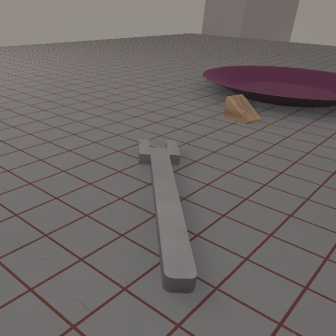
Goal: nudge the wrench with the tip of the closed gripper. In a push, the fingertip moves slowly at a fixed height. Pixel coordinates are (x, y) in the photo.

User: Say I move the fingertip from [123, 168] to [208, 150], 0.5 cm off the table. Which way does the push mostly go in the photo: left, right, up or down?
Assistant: right

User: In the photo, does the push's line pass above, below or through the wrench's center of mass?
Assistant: Above it

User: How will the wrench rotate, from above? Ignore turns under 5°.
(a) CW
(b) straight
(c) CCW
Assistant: a
